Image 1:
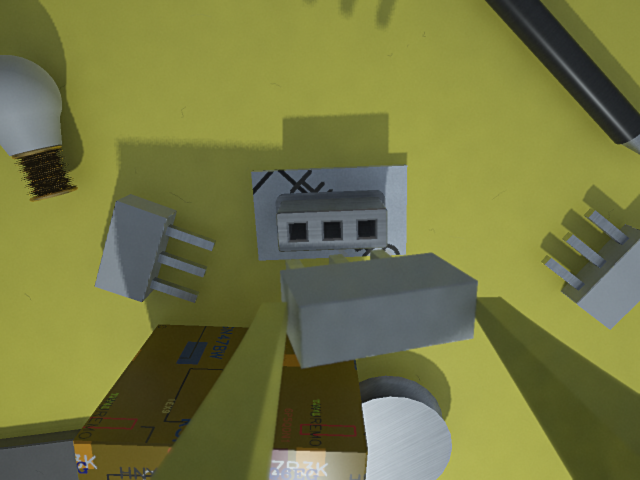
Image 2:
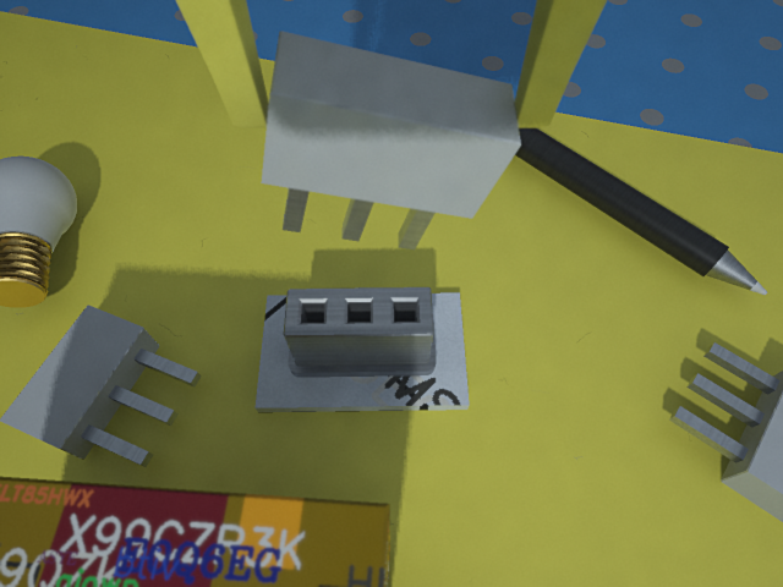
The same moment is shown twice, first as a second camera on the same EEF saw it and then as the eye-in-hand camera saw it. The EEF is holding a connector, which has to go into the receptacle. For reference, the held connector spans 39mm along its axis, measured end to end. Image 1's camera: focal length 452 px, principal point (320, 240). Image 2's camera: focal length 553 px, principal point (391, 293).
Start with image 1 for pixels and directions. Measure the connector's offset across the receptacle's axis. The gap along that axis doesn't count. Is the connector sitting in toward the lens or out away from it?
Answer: in
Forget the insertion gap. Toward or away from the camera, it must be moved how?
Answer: Away from the camera
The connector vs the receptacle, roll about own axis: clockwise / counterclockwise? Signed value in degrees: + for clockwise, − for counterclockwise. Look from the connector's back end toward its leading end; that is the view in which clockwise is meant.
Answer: 1
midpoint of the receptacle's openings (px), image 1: (332, 230)
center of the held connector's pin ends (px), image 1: (335, 260)
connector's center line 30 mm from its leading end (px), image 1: (376, 305)
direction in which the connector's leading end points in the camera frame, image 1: [-0.26, -0.28, 0.92]
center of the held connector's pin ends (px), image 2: (350, 233)
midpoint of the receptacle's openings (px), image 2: (358, 310)
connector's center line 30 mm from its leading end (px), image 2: (387, 129)
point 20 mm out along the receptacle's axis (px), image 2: (354, 270)
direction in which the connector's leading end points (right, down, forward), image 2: [-0.26, 0.46, 0.85]
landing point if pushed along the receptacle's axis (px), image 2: (358, 308)
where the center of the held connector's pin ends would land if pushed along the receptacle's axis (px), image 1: (332, 228)
